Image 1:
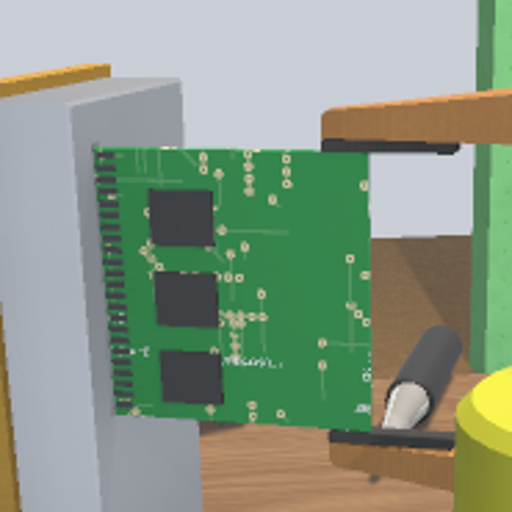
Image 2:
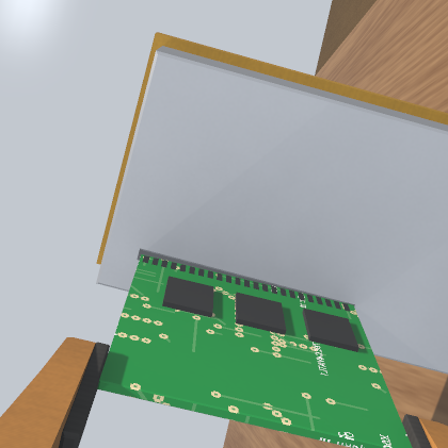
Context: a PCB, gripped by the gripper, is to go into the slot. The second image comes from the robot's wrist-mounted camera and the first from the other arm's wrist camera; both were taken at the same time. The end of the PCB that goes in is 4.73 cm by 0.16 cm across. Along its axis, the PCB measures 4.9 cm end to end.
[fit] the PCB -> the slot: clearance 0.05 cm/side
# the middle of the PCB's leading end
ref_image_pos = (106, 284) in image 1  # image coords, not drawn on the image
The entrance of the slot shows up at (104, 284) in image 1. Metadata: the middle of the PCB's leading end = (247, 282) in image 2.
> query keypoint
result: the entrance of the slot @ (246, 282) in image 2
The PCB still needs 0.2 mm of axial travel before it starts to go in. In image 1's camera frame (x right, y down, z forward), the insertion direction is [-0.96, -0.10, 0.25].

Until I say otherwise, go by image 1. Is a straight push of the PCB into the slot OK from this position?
Yes. It's lined up and straight, so guide it straight in.
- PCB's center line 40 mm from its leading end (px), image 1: (321, 294)
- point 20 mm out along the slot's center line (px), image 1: (210, 289)
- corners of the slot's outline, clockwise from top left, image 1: (91, 143), (97, 141), (117, 414), (111, 418)
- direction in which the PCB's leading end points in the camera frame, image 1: [-0.96, -0.10, 0.26]
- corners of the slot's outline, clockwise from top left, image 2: (139, 248), (355, 304), (351, 315), (136, 259)
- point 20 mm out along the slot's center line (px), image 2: (250, 325)
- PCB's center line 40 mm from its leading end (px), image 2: (254, 388)
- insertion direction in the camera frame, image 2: [0.00, -0.20, 0.98]
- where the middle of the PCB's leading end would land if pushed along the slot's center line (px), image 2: (247, 282)
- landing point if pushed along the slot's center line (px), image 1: (104, 284)
